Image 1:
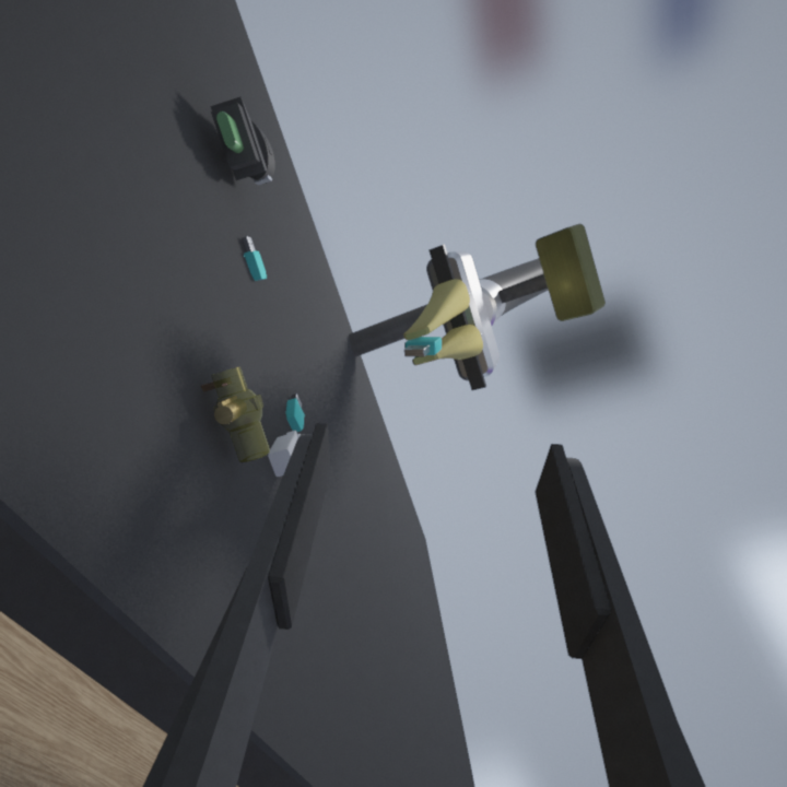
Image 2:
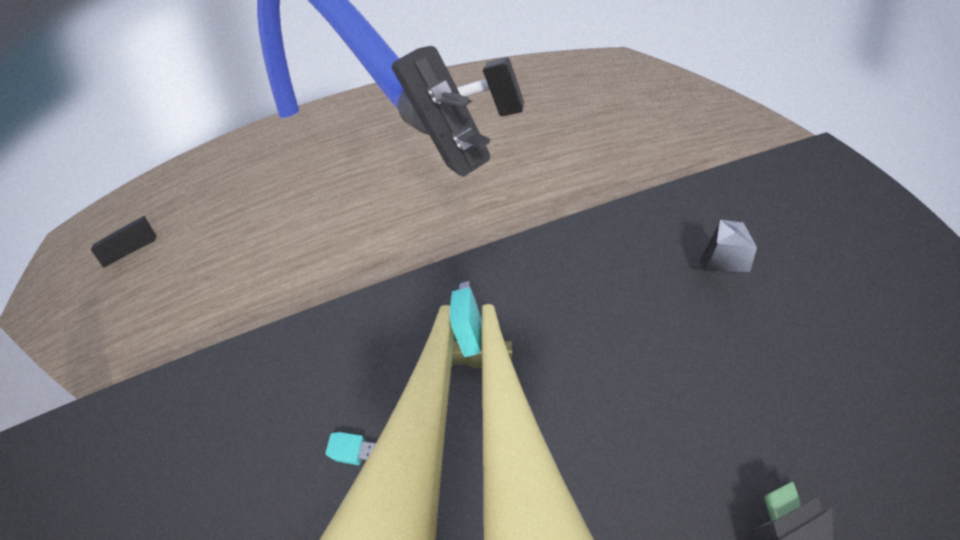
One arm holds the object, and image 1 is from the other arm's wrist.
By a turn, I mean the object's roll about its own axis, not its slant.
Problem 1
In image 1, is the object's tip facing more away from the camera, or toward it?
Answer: Toward
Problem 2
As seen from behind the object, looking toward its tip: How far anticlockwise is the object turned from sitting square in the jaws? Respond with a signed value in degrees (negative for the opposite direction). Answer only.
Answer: +15
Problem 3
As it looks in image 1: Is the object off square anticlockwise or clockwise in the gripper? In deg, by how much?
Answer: Clockwise, 15°
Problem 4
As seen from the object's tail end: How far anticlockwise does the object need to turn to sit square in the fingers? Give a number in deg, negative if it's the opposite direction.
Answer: -15
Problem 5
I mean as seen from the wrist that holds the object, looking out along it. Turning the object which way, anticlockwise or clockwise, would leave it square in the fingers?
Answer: Clockwise
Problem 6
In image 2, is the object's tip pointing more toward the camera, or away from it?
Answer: Away
